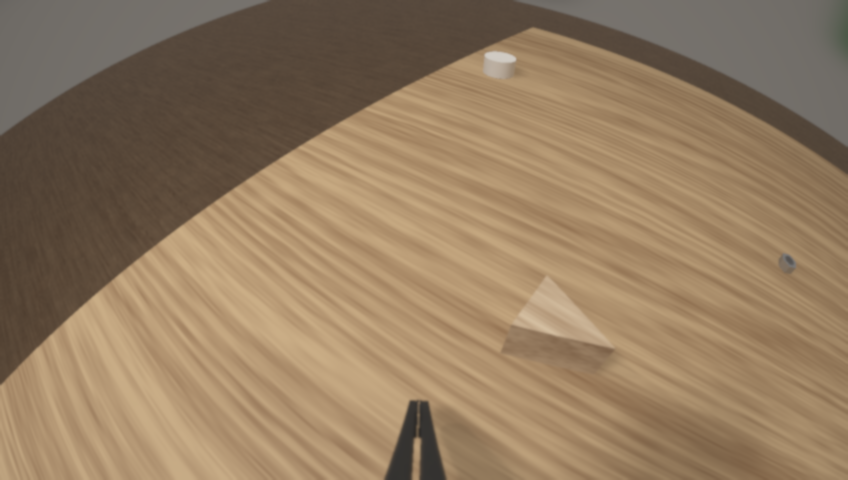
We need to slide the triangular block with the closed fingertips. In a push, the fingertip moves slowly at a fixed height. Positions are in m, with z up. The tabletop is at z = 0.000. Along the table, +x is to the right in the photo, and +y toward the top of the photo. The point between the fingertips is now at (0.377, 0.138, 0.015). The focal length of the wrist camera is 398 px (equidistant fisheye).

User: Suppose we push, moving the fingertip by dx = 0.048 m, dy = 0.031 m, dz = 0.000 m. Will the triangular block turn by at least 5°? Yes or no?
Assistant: Yes

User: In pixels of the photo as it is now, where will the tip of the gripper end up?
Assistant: (538, 330)
